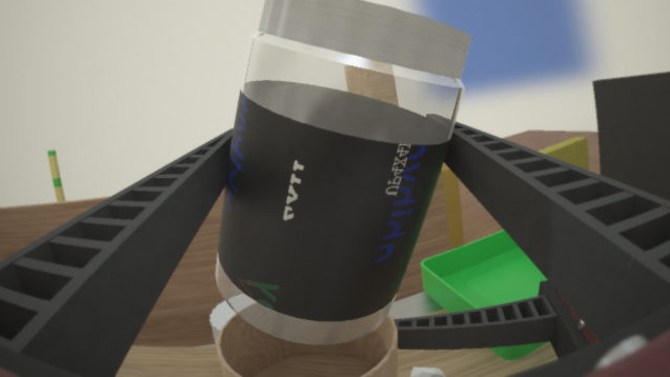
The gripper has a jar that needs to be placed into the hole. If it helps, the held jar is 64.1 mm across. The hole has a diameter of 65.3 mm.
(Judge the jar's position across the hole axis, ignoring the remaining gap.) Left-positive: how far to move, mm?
1.8 mm
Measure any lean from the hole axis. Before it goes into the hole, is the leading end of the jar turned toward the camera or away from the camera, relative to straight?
away
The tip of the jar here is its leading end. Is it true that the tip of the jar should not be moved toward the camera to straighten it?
No
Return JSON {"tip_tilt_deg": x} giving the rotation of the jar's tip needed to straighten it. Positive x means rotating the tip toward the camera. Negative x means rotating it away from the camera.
{"tip_tilt_deg": 11.9}
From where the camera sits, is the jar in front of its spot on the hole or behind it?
behind
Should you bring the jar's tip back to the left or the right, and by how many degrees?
The right, 15.3°
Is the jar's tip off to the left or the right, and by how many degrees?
The left, 15.3°
